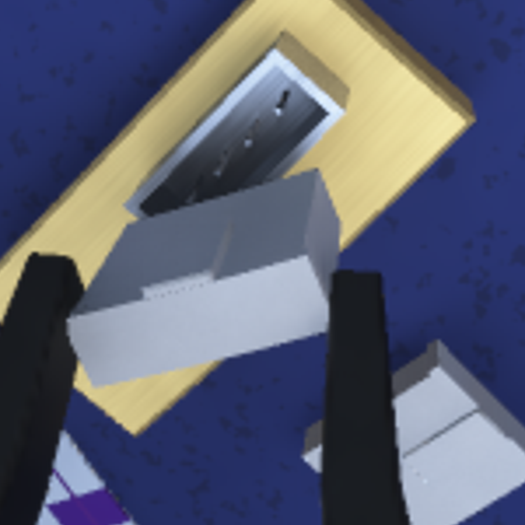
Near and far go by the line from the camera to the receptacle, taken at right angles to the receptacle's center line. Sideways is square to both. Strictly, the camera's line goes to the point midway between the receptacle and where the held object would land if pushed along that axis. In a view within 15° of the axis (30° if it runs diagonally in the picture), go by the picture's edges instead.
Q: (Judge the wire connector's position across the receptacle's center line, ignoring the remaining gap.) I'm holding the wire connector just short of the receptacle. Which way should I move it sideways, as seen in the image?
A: Left.

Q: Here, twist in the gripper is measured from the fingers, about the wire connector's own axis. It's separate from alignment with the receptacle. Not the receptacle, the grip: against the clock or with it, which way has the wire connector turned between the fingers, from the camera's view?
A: against

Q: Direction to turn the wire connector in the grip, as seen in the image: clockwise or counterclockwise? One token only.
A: clockwise

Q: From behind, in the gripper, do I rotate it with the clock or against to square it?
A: with

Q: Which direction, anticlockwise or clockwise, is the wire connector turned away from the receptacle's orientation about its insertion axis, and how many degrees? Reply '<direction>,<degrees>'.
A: clockwise,27

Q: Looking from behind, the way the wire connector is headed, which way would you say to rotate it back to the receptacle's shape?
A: Counterclockwise.

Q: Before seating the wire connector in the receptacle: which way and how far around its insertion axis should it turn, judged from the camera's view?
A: counterclockwise 27°

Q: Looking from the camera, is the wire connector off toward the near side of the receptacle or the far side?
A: Far side

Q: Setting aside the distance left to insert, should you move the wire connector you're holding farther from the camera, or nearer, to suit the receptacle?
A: Nearer

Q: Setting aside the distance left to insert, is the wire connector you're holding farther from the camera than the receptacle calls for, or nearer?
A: Farther
